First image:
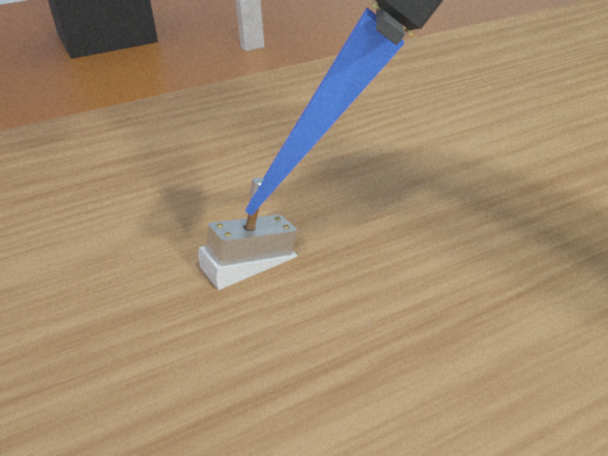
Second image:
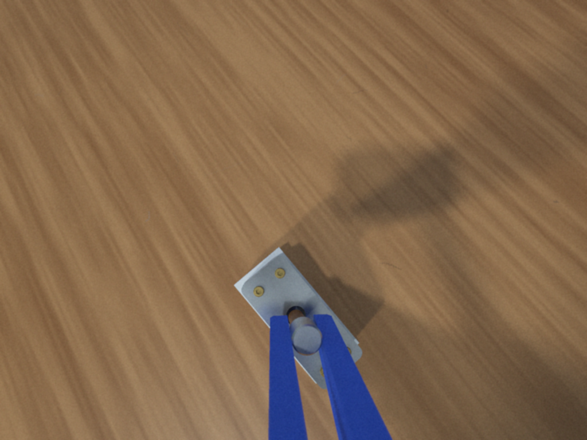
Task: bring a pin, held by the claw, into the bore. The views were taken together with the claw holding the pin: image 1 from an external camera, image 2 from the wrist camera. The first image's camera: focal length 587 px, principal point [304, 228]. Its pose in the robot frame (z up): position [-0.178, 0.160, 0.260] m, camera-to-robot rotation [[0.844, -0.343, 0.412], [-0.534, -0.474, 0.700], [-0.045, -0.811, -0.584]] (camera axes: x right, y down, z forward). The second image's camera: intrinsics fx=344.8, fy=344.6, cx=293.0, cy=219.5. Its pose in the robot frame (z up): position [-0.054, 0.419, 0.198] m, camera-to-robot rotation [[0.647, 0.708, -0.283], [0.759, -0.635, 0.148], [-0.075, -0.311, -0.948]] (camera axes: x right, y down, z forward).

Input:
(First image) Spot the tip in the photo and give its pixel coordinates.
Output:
[250, 227]
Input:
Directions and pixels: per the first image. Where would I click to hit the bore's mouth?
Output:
[249, 227]
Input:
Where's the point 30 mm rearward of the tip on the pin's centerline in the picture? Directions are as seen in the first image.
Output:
[260, 181]
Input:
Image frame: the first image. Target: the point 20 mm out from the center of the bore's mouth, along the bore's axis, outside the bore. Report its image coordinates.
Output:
[254, 196]
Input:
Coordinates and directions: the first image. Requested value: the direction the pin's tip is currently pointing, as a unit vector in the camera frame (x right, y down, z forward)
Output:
[-0.23, 0.86, 0.45]
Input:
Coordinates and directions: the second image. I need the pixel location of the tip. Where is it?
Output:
[295, 317]
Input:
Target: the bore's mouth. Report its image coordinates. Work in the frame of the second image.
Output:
[296, 315]
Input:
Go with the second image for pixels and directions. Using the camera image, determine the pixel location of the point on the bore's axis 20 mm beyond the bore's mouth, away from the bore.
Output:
[302, 326]
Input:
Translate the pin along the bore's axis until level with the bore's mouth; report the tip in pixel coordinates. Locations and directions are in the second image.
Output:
[295, 317]
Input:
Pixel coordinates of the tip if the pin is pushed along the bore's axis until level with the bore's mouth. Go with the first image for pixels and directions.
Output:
[250, 228]
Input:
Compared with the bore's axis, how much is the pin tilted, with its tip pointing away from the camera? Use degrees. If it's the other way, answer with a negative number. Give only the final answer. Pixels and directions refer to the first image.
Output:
0
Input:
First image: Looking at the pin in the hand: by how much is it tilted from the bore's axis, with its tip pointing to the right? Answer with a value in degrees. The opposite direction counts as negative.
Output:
-3
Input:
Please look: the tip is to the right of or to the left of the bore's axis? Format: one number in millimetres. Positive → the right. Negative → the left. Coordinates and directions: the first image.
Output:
0
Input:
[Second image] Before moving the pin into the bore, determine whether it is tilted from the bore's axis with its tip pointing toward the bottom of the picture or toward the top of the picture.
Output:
Up
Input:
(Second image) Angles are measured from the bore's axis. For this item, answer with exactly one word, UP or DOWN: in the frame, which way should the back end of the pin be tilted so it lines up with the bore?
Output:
UP
